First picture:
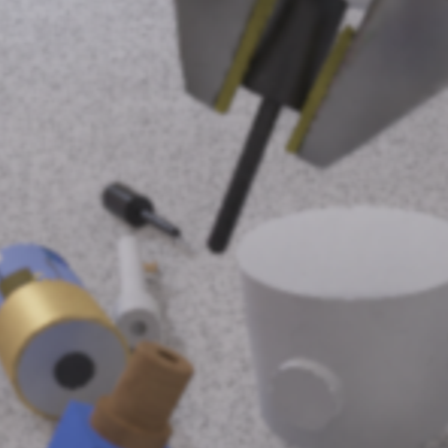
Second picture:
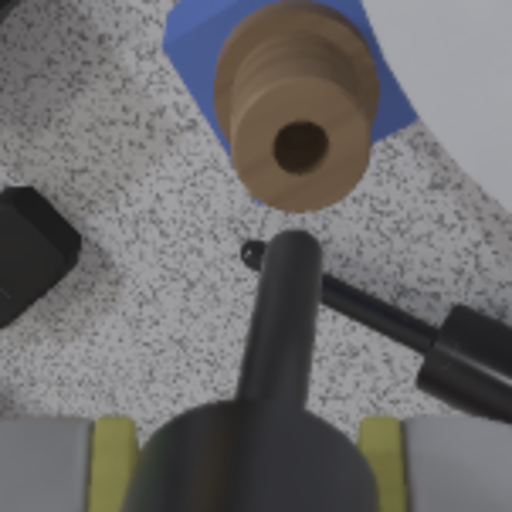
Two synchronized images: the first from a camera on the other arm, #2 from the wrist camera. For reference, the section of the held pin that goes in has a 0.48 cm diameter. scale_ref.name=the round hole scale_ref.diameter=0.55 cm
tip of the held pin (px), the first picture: (213, 254)
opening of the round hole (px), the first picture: (167, 356)
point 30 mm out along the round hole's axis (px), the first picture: (230, 234)
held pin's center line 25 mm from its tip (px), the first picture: (256, 142)
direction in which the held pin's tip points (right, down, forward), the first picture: [-0.39, 0.89, 0.22]
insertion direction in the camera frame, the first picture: [-0.49, 0.85, 0.19]
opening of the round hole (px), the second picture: (301, 148)
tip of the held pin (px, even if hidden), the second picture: (296, 246)
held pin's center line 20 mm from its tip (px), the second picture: (274, 376)
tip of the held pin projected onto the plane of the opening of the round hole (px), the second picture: (287, 139)
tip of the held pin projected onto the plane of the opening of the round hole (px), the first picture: (162, 352)
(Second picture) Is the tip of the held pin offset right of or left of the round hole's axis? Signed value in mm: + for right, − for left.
-1.2
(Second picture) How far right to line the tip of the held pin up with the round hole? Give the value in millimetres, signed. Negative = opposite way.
1.2
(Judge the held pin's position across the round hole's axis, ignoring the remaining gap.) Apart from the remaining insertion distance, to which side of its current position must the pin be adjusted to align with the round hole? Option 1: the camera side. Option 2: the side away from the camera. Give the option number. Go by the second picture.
2
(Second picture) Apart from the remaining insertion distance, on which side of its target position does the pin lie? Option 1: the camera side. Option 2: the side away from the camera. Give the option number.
1
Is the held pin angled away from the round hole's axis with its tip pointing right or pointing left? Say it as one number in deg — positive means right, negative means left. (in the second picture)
6
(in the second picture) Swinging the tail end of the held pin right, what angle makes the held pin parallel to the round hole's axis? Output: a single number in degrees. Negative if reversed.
6
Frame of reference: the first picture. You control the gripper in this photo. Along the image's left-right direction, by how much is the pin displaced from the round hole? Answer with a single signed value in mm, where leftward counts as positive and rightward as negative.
+1.3 mm
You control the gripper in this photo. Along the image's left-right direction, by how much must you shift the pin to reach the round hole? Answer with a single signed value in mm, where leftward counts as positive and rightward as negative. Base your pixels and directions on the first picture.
-1.3 mm
